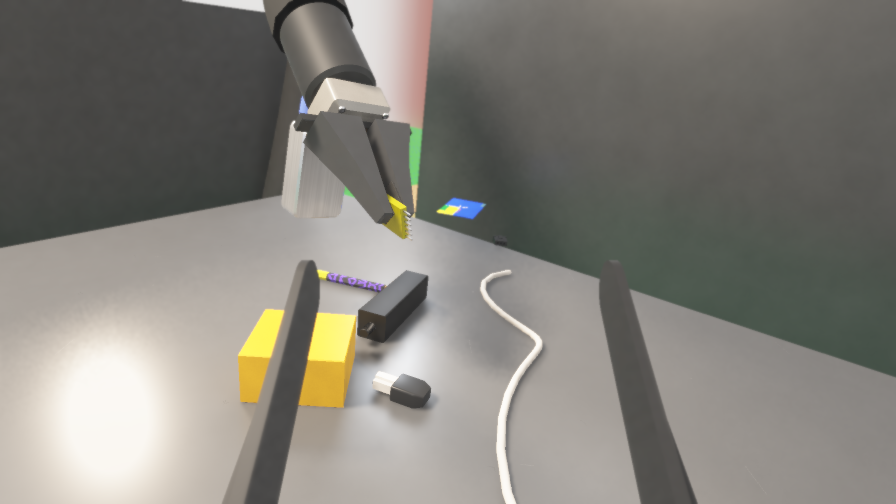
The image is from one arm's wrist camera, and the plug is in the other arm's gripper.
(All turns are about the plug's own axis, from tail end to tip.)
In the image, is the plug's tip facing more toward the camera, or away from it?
toward
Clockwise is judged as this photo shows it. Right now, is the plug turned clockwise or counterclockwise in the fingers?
counterclockwise
